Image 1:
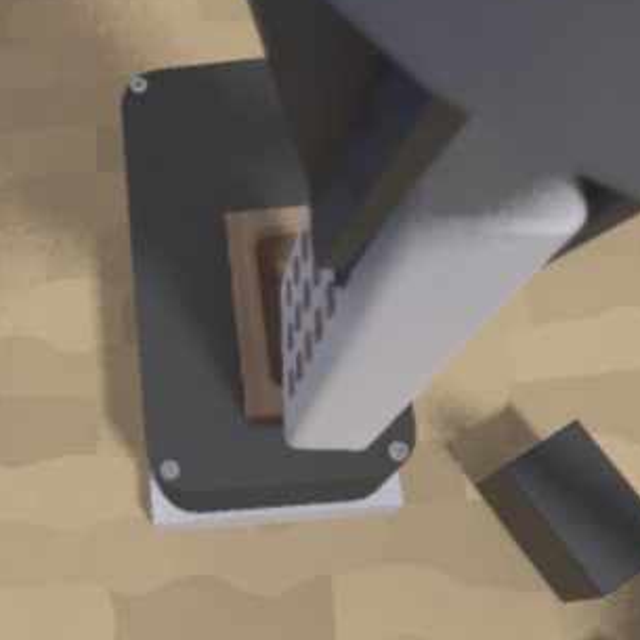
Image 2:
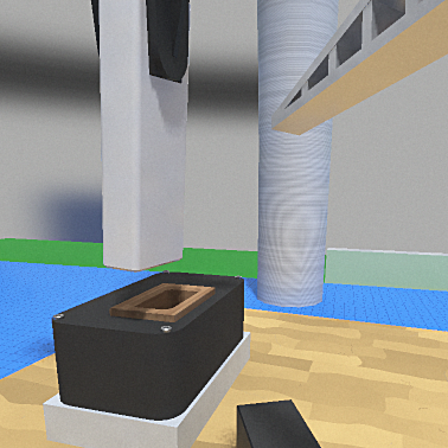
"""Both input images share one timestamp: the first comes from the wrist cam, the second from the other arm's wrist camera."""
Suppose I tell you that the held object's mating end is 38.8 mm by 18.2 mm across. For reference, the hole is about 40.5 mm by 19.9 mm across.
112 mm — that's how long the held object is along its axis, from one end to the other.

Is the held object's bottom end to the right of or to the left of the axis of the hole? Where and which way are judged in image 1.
right

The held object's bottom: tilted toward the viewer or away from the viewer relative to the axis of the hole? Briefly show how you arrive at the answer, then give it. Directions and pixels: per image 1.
Bottom at (324,362)
50 mm back along its center line: (369,277)
If it were straight, that would be at (353,280)
The difference has a component of 7.2 px away from the viewer
At about 5.46 px/mm, that's 7.2 / 5.46 = 1.3 mm
Its top leans asin(1.3 / 50) = 1° that way, so its bottom points toward the viewer
So: toward

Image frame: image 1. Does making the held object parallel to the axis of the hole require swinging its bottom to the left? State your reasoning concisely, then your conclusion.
Bottom at (324,362)
50 mm back along its center line: (369,277)
If it were straight, that would be at (353,280)
The difference has a component of 15.3 px to the right
At about 6.02 px/mm, that's 15.3 / 6.02 = 2.5 mm
Its top leans asin(2.5 / 50) = 3° that way, so its bottom points to the left
So: no

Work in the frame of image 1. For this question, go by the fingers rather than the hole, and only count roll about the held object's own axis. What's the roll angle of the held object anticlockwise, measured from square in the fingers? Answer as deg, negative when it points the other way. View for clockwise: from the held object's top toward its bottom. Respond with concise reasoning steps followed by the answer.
Across its bottom, its midline runs from (287,361) to (360,363)
Square in the fingers, that would run from (287,361) to (360,363)
So it's rolled about 0°
So: 0

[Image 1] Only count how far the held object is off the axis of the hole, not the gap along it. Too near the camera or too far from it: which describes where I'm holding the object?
Too near the camera.

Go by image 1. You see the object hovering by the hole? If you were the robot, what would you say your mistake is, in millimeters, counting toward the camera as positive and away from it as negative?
+19.5 mm

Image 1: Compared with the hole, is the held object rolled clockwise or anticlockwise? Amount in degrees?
6° clockwise

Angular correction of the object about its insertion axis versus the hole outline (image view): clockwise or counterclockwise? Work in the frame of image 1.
counterclockwise
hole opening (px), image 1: (302,304)
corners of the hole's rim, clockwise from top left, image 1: (253,234), (332,226), (355,380), (271,387)
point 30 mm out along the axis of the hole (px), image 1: (313,258)
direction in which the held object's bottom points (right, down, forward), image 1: [0.03, 0.34, 0.94]
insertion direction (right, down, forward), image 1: [0.09, 0.33, 0.94]
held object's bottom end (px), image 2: (146,263)
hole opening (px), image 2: (167,296)
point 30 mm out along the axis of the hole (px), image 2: (165,239)
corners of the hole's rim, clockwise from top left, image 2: (129,305), (168,286), (200,289), (167,309)
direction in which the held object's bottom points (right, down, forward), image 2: [-0.08, 0.97, 0.24]
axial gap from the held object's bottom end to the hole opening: 21.5 mm
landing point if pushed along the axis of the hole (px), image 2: (148,307)
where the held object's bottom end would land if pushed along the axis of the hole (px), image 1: (315,387)
